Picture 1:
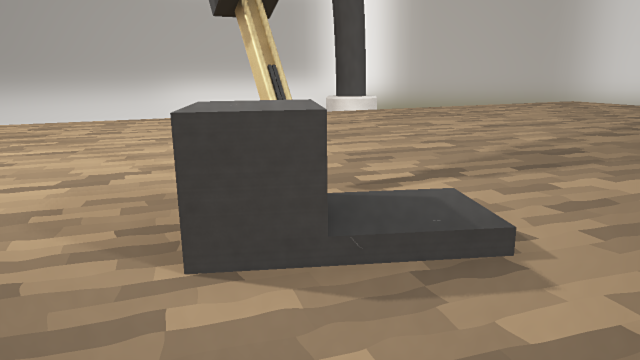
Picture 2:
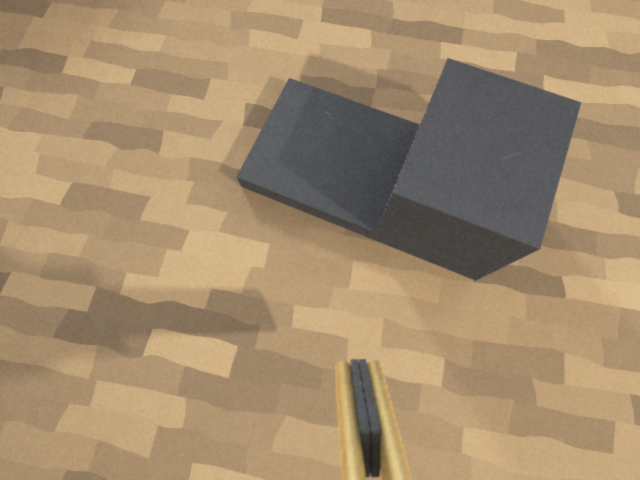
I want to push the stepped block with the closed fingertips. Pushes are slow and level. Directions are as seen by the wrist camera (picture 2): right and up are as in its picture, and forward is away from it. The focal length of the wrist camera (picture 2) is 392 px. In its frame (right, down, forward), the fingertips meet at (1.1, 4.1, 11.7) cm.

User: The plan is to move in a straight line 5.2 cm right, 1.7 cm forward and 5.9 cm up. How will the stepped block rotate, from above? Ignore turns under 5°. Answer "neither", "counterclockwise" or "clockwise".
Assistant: counterclockwise

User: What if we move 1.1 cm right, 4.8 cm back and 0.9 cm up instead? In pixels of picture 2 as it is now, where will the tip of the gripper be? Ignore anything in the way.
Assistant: (450, 423)

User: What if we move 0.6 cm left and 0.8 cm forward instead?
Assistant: (338, 368)

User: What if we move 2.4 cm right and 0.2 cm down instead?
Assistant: (438, 383)

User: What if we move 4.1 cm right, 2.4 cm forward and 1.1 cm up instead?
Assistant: (465, 323)

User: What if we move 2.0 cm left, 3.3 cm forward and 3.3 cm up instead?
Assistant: (297, 262)

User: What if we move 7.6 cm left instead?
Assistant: (103, 377)
